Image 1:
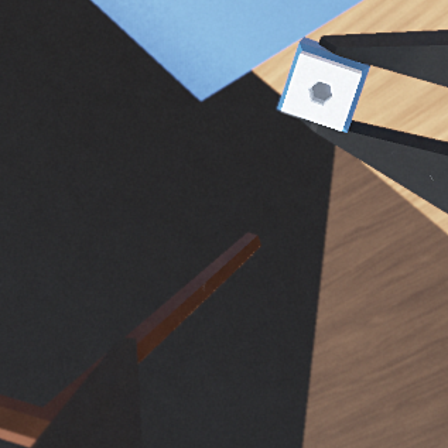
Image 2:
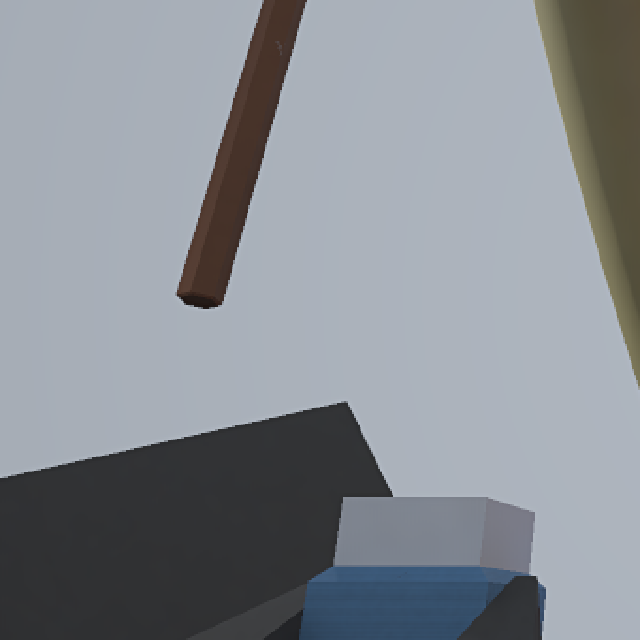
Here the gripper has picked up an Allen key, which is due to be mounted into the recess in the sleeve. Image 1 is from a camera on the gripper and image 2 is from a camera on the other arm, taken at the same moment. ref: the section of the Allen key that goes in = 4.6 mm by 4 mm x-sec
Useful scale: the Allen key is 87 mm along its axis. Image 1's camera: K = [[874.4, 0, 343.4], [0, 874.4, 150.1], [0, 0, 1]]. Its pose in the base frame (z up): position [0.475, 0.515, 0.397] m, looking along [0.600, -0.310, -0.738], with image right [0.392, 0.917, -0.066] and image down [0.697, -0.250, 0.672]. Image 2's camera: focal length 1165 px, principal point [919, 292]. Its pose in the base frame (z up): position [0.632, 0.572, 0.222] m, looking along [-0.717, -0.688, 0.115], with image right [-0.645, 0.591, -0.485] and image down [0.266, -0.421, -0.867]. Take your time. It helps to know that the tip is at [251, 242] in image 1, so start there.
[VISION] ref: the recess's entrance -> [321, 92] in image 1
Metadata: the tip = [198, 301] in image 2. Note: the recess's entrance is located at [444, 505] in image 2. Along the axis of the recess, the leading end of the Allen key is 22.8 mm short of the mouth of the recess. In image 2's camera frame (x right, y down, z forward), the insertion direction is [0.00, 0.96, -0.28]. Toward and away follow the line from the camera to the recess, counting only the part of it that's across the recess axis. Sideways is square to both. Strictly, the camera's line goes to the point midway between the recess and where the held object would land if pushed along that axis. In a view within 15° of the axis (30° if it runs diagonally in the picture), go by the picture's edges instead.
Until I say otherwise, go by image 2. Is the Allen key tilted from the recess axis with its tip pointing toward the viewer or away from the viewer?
toward
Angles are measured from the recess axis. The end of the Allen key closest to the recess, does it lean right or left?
It leans left.
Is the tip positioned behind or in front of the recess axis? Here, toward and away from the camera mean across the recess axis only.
behind
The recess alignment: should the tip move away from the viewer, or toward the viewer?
toward
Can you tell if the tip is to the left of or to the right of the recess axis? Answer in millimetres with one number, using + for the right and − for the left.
-26
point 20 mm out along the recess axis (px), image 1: [314, 106]
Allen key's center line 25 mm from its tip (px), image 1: [212, 277]
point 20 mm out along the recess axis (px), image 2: [465, 317]
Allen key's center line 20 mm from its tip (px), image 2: [242, 148]
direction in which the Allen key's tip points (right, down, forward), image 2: [0.00, 0.91, -0.42]
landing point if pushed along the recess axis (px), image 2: [161, 508]
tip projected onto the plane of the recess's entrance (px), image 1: [265, 212]
